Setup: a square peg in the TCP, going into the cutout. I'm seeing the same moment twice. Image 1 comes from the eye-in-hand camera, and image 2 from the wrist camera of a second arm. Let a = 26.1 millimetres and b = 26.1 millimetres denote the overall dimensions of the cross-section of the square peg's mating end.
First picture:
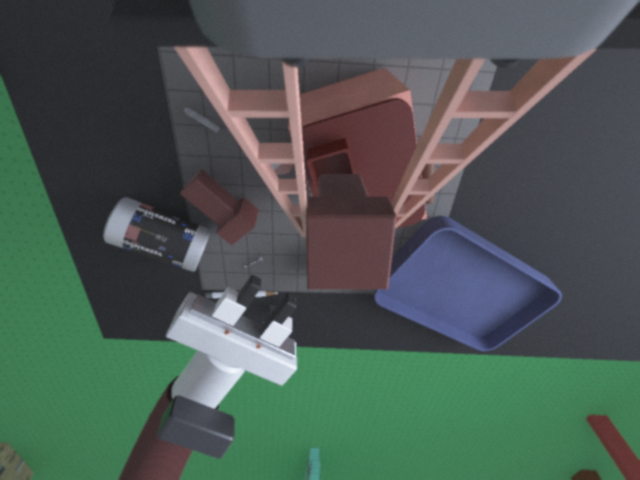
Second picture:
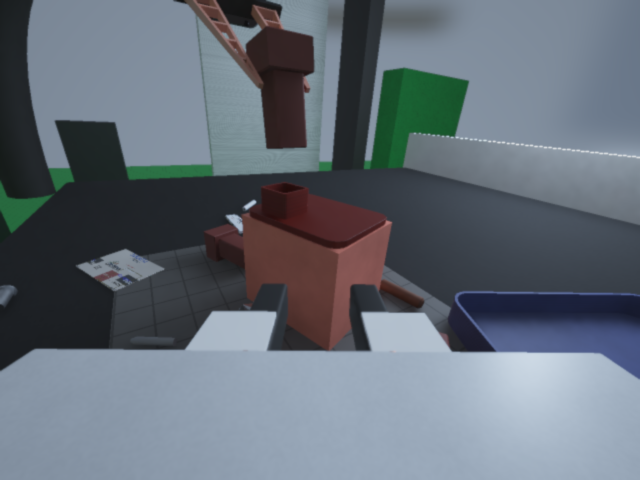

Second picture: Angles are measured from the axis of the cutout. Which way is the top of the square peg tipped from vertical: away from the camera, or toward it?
away
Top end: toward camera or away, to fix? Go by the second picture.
toward
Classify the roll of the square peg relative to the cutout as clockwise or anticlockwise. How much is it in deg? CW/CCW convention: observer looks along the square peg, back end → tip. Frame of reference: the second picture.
17 degrees clockwise
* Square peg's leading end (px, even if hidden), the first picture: (339, 194)
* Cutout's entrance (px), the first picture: (333, 174)
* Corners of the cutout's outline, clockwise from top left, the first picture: (309, 162), (347, 151), (356, 185), (320, 195)
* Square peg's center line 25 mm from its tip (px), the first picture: (342, 210)
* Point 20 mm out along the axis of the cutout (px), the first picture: (335, 187)
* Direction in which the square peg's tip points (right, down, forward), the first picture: [-0.01, -0.46, 0.89]
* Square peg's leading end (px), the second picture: (286, 148)
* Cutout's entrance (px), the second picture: (284, 187)
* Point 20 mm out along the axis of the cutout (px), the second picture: (285, 163)
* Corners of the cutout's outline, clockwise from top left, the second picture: (262, 186), (284, 182), (306, 188), (285, 193)
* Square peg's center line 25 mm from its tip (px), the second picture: (284, 114)
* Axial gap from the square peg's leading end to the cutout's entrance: 32.1 mm
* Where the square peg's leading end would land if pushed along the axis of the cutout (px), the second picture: (286, 187)
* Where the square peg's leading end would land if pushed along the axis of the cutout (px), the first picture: (336, 172)
